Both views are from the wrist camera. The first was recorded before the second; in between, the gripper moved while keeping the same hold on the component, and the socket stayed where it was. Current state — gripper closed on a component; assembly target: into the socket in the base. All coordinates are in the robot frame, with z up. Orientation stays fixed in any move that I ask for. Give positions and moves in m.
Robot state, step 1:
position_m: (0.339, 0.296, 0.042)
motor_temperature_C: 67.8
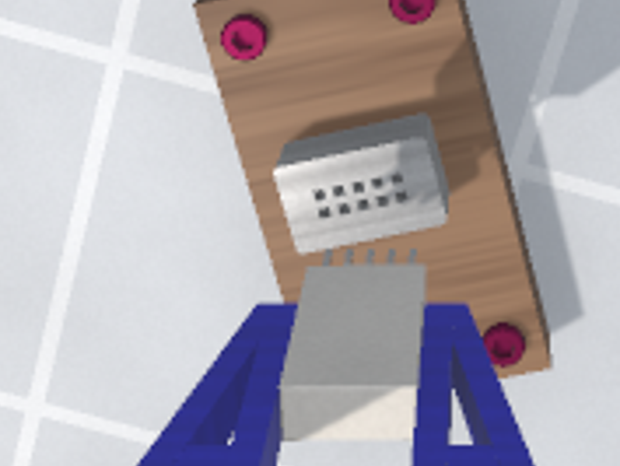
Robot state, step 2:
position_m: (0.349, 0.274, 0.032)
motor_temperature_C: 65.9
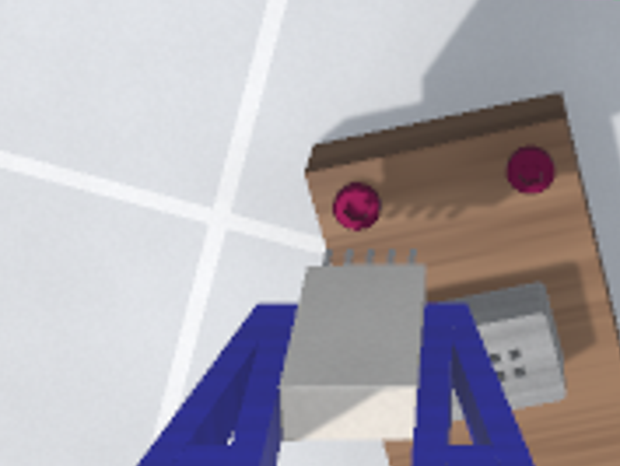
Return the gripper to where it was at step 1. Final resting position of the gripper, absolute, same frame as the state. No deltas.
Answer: (0.339, 0.296, 0.042)
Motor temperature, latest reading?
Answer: 65.9 C
